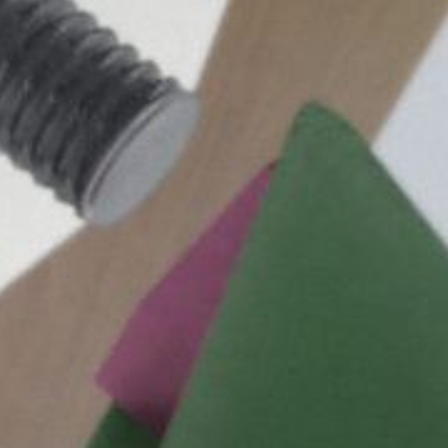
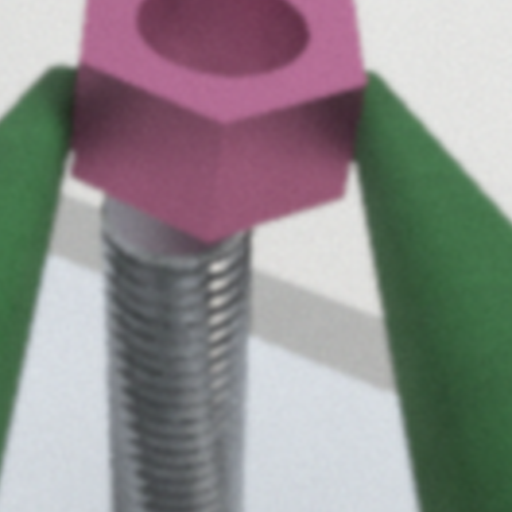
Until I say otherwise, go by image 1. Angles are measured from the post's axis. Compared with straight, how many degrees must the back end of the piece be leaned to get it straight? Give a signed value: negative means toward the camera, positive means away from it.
-5°
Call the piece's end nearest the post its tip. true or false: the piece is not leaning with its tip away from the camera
true
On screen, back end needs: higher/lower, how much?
Higher, 3°
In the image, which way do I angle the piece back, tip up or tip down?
Tip down
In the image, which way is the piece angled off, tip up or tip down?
Tip up
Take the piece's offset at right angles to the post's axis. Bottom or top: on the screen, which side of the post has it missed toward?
bottom
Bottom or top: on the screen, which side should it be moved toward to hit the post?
top
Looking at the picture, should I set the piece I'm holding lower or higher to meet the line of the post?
higher
